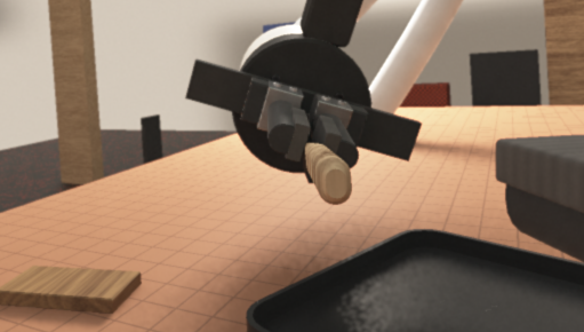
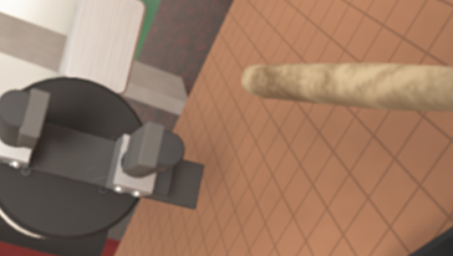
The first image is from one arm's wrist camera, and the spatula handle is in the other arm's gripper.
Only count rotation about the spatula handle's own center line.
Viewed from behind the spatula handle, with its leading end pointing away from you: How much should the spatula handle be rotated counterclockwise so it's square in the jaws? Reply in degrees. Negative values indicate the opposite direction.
19.1
